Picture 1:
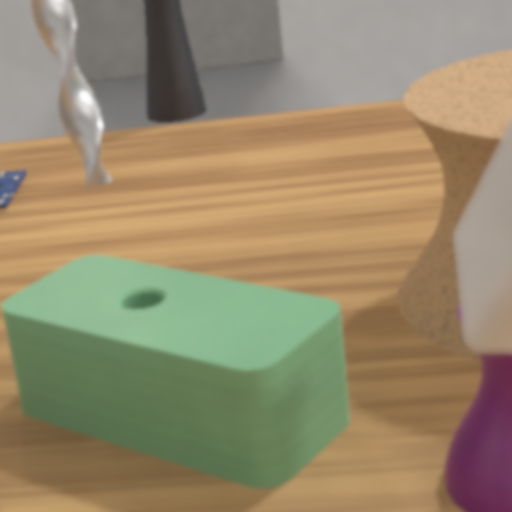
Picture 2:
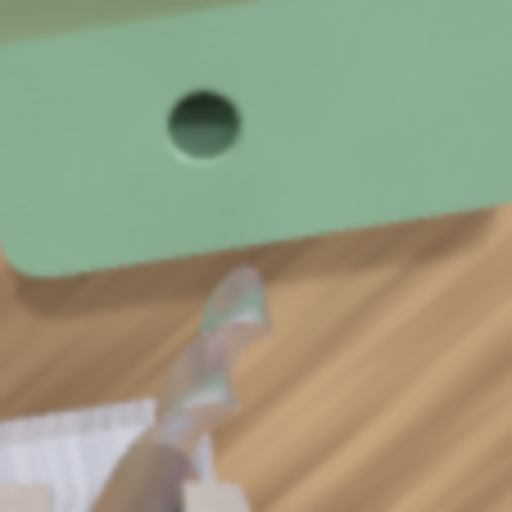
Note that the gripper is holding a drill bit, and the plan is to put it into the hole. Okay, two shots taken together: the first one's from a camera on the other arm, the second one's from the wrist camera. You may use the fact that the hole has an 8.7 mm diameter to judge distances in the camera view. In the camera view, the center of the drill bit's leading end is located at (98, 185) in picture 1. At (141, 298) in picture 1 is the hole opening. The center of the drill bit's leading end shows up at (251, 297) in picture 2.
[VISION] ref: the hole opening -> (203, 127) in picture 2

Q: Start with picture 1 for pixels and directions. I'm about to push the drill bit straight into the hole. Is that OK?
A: Not yet. Swing the drill bit's tail end 6° right and 15° closer to the camera, pivoting on its leading end. Shift the drill bit 4.8 mm right and 8.3 mm farther from the camera. Then guide it straight in.
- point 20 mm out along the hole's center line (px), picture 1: (127, 205)
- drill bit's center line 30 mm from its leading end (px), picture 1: (56, 24)
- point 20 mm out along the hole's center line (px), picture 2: (212, 191)
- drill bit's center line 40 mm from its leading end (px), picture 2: (160, 477)
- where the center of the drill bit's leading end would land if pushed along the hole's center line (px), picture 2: (233, 195)
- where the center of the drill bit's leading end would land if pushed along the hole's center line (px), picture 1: (120, 319)
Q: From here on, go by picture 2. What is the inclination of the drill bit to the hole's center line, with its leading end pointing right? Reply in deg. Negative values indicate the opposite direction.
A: 14
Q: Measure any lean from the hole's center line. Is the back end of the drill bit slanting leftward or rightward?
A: It slants leftward.
